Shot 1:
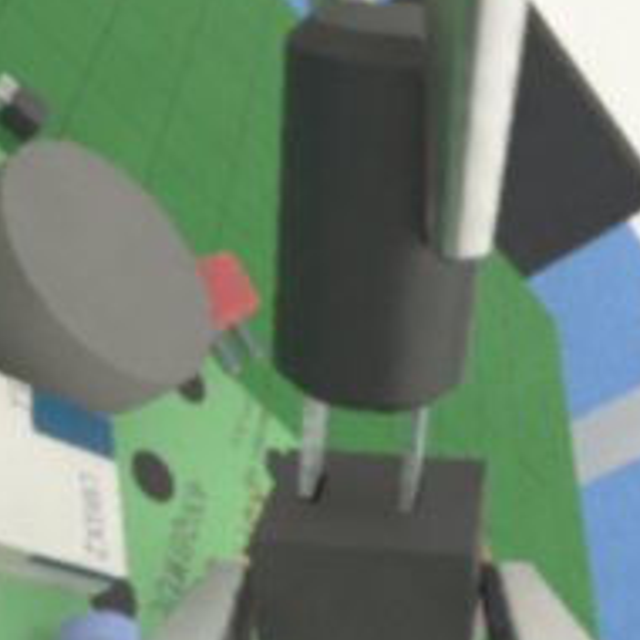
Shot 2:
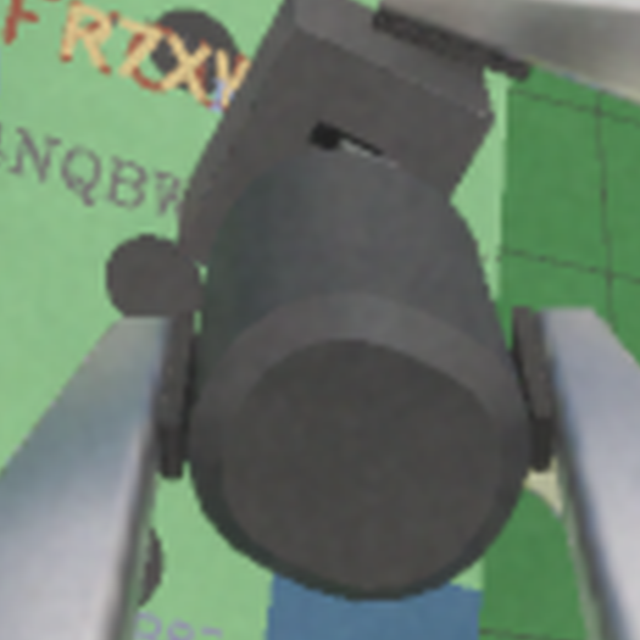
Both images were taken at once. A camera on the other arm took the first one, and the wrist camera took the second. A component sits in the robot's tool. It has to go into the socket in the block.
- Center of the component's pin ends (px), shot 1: [358, 493]
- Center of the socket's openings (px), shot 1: [361, 491]
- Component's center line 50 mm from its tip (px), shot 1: [393, 96]
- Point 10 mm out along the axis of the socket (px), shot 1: [360, 423]
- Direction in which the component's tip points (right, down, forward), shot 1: [-0.08, 0.87, 0.48]
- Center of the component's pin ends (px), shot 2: [337, 212]
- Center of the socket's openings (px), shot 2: [316, 197]
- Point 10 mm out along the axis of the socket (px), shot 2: [316, 238]
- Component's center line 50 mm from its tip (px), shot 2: [357, 419]
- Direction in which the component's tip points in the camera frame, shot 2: [-0.05, -0.23, 0.97]
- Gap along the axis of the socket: 1.1 mm
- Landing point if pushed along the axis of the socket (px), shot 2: [337, 207]
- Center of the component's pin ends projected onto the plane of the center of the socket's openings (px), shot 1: [358, 501]
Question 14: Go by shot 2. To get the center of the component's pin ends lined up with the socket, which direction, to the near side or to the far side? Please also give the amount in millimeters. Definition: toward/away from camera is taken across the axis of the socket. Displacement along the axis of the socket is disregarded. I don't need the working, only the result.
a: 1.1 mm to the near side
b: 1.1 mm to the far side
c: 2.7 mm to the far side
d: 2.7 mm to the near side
a
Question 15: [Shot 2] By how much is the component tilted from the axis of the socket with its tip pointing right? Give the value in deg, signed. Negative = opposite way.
-1.3
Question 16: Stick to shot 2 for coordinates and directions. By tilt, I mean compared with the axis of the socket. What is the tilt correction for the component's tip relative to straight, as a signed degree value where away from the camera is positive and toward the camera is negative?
-5.3°
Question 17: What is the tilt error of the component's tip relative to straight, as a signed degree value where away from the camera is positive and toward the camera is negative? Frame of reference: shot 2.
+5.3°
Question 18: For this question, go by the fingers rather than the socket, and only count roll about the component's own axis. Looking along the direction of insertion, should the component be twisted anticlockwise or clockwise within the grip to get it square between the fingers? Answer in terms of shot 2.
anticlockwise
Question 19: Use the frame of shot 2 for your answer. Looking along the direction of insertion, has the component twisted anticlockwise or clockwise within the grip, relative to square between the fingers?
clockwise
